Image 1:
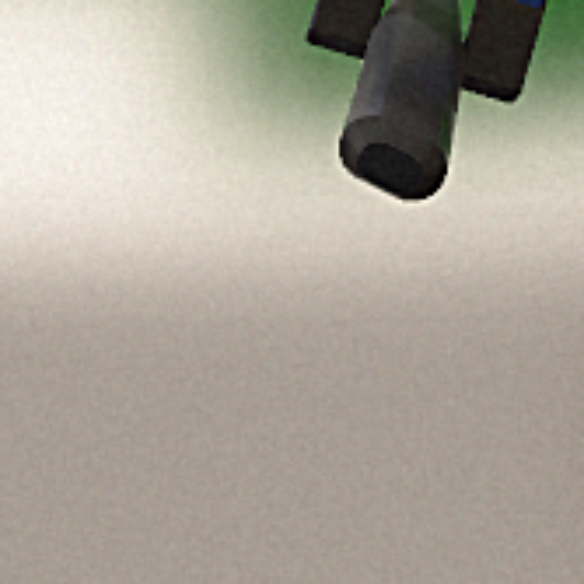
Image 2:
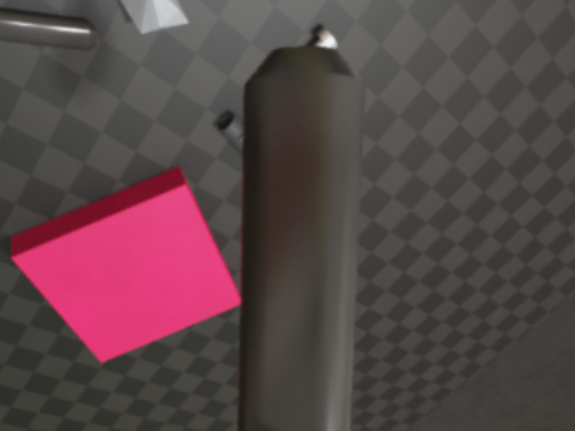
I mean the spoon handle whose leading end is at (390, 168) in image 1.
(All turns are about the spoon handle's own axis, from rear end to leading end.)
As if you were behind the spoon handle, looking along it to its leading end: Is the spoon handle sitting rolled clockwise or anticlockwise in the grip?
anticlockwise
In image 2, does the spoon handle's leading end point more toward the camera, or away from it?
away
